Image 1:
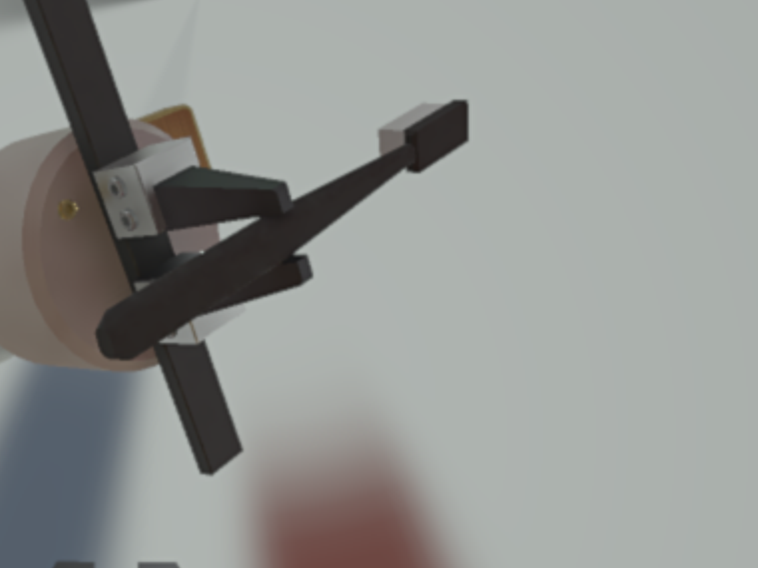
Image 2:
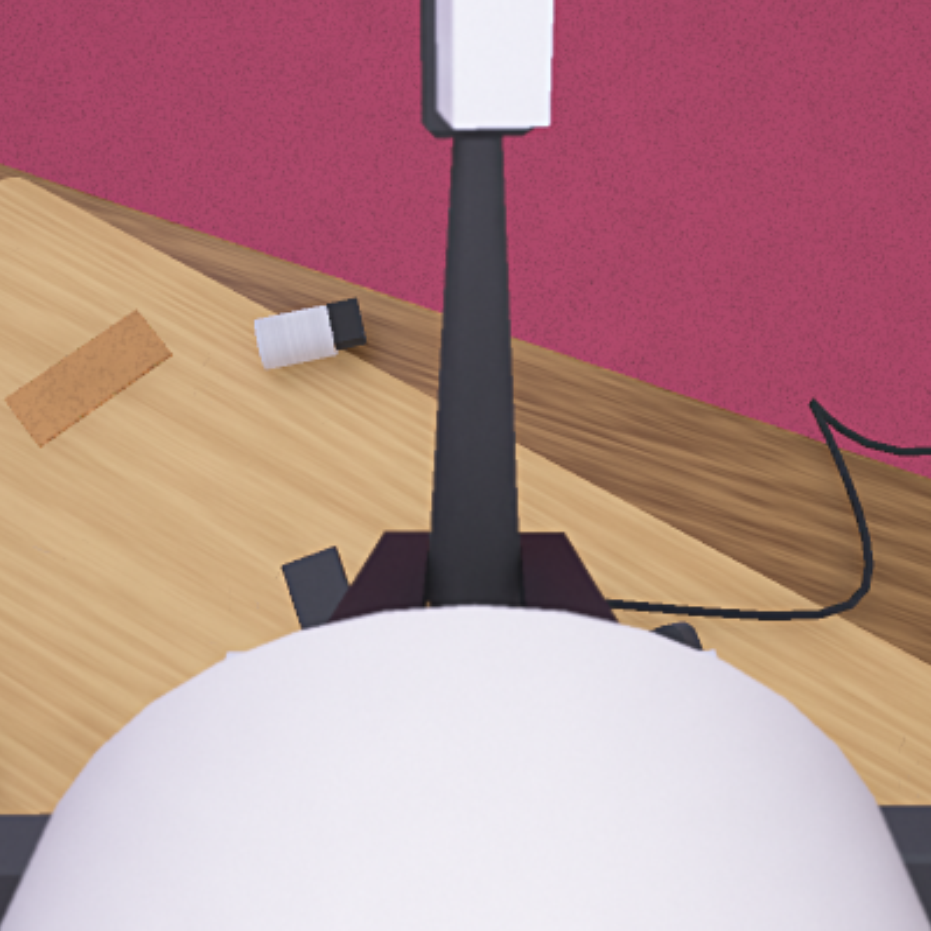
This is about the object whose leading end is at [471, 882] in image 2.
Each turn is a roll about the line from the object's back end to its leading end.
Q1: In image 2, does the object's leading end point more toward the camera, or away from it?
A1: away

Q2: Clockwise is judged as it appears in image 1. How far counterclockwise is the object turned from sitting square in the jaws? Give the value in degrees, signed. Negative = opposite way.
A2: -12

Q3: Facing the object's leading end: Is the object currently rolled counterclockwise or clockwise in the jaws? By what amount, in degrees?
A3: 12° clockwise
